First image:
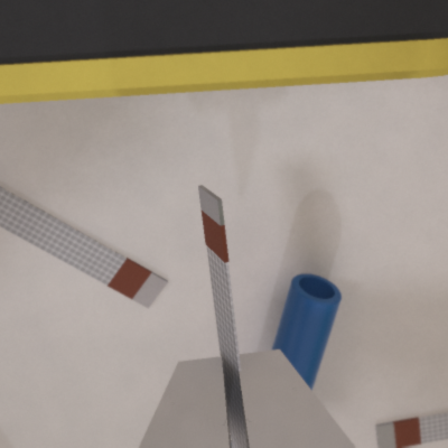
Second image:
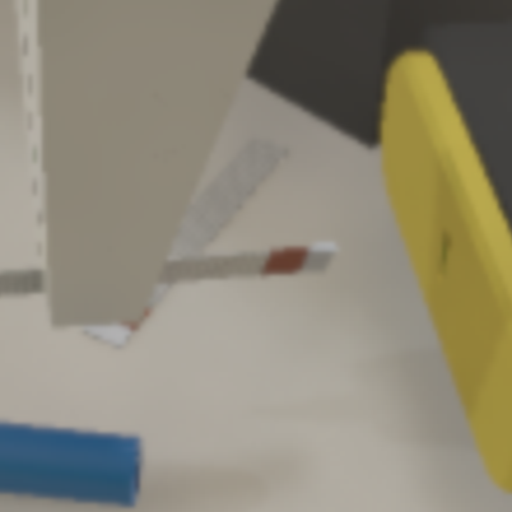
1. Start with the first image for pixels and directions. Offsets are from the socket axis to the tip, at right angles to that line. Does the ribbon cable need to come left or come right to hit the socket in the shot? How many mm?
Left, 1.4 mm
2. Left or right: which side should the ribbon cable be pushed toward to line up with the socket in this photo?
left
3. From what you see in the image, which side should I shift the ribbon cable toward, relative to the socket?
The left
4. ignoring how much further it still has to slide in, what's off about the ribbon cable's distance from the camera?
it's too close
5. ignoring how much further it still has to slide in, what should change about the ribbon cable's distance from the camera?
make it farther
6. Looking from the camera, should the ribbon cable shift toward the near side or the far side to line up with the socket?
Far side
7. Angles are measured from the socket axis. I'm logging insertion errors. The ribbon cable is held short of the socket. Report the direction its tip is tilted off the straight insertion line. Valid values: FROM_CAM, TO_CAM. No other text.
FROM_CAM
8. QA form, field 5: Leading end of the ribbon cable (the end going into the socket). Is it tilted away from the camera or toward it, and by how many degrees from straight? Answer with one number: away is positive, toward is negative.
3°
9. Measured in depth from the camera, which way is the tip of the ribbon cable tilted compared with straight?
Away from the camera
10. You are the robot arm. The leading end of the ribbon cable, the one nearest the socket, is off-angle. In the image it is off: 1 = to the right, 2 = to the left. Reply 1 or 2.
2
